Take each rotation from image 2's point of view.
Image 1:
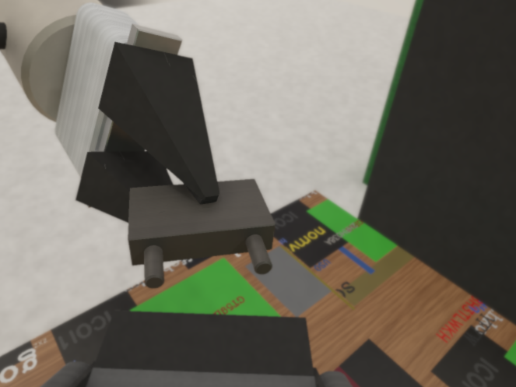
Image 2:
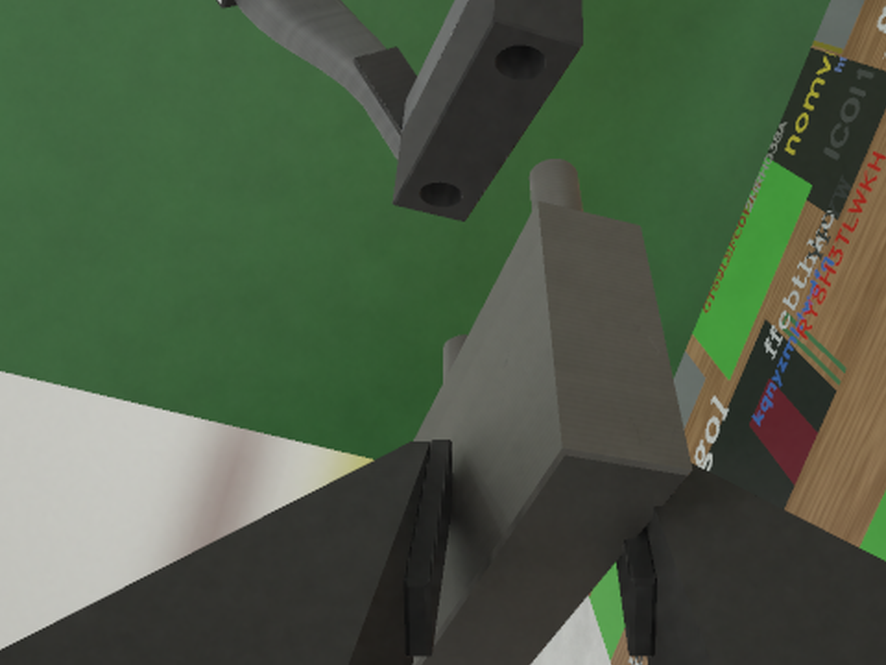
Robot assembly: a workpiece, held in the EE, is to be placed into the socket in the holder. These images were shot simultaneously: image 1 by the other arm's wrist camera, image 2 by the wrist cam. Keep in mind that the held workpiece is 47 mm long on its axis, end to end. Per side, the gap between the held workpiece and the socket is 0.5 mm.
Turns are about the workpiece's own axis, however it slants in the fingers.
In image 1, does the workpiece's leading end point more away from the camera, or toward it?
toward
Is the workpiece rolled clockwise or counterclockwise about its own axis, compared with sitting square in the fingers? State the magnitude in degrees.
clockwise, 21°
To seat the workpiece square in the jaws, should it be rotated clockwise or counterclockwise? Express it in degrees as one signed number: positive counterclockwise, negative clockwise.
21
